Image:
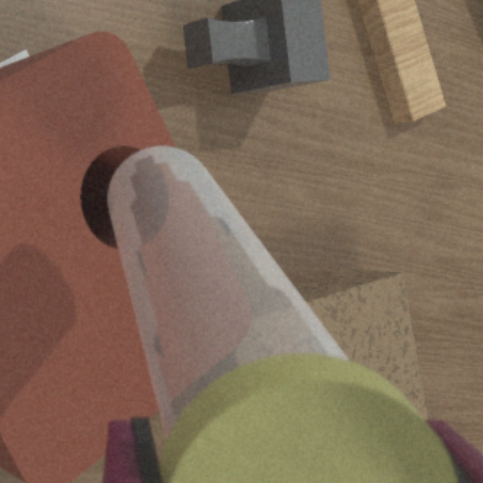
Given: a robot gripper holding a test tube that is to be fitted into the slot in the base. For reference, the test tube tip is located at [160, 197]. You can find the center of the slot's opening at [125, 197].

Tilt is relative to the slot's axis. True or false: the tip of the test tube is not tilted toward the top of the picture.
False
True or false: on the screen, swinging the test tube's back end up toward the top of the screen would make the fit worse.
False
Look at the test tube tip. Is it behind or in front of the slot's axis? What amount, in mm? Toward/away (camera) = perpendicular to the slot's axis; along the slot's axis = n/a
In front, 8.4 mm
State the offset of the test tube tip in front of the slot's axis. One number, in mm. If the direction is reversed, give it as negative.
8.4
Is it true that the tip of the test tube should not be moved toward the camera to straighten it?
No
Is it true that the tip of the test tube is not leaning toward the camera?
Yes
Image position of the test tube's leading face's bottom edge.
[161, 242]
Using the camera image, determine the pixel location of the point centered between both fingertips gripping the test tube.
[273, 438]
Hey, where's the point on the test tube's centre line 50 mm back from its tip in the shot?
[191, 262]
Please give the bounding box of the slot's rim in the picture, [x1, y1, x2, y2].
[80, 145, 168, 249]
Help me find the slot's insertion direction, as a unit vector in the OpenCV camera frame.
[-0.45, 0.10, 0.89]
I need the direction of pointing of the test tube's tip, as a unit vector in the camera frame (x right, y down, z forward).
[0.00, -0.19, 0.98]
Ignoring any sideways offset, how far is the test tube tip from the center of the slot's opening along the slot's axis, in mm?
30.7 mm
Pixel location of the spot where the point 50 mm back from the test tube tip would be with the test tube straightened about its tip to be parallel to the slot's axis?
[292, 192]
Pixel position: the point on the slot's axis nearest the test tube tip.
[186, 195]
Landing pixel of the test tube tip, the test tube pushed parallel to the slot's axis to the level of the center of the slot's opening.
[101, 199]
